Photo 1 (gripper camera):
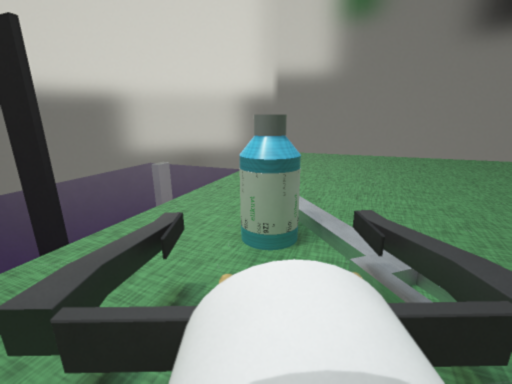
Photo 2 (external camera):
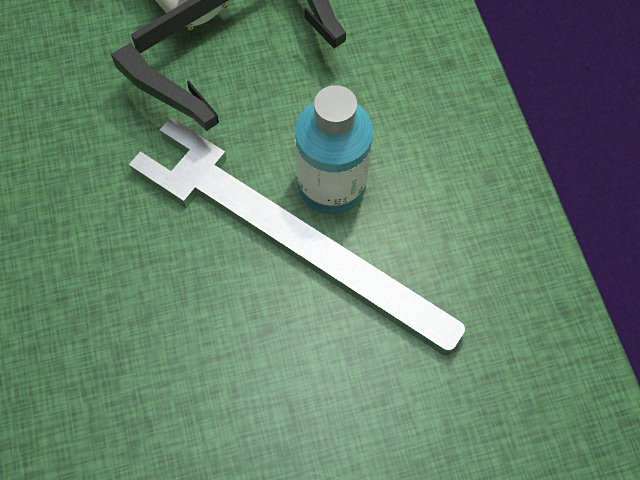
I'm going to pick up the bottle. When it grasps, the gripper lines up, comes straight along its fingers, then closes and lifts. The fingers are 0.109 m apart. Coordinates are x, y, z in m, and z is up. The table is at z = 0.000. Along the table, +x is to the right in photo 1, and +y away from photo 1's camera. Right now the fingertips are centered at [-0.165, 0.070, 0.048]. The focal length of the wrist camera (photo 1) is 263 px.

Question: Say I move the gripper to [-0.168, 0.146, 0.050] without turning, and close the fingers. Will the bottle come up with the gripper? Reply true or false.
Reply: true

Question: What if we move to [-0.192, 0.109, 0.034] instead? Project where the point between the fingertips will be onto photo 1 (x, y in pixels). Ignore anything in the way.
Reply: [232, 218]
